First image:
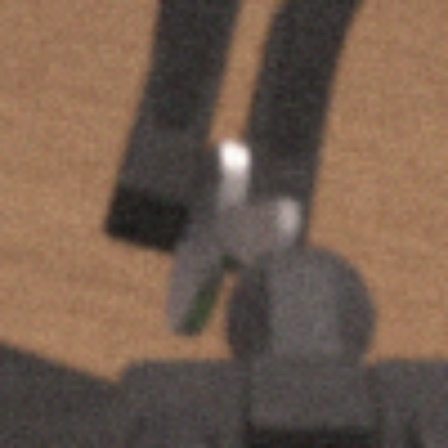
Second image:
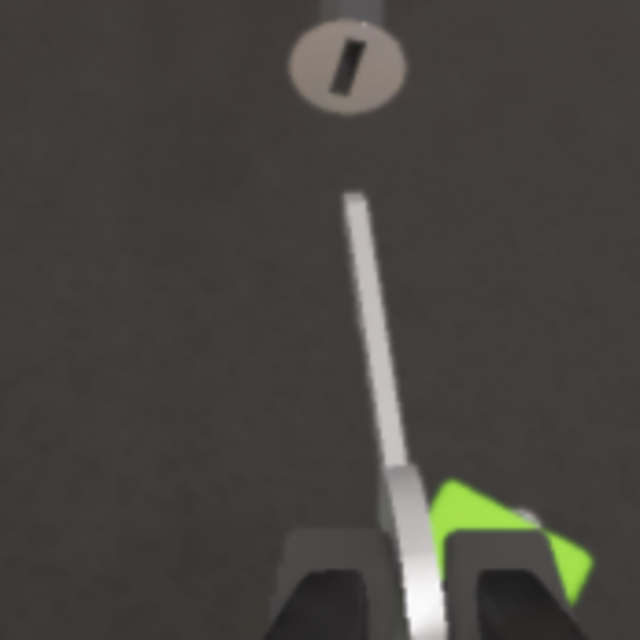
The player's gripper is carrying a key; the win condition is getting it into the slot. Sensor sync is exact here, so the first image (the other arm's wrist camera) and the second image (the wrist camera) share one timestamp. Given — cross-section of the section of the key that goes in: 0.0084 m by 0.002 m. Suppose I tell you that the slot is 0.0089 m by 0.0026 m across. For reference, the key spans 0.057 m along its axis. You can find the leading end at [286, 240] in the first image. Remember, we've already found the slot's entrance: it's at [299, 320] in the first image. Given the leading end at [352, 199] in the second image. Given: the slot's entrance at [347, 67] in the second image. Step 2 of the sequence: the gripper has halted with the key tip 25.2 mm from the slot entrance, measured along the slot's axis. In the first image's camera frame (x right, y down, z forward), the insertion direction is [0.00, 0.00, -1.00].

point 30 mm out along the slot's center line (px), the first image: [294, 237]
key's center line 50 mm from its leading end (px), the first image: [197, 238]
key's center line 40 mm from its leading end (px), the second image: [405, 553]
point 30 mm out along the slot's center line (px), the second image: [340, 232]
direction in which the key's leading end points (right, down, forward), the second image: [-0.16, -0.78, 0.61]
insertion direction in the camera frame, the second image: [-0.02, -0.57, 0.82]
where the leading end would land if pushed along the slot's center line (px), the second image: [357, 64]
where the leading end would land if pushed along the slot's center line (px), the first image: [289, 311]
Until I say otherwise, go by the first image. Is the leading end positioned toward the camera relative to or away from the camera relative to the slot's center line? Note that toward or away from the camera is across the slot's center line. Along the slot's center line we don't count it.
toward
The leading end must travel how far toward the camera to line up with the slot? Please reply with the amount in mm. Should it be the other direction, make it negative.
-0.9
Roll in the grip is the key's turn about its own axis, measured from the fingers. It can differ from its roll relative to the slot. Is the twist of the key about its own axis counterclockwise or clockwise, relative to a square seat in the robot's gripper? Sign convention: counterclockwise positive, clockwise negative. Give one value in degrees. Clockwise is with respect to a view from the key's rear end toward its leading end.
-1
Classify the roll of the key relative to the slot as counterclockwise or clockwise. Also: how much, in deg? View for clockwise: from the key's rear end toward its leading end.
counterclockwise, 15 degrees
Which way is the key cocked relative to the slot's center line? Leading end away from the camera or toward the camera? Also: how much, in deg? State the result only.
toward, 14 degrees
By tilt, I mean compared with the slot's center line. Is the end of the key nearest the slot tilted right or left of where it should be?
right
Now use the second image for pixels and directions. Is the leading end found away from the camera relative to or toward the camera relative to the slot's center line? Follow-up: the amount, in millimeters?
toward, 0.6 mm
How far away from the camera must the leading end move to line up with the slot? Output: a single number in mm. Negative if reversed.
0.6
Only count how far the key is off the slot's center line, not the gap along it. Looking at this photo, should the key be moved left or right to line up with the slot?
It should be moved left.
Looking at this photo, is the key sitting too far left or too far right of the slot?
It's sitting too far right.
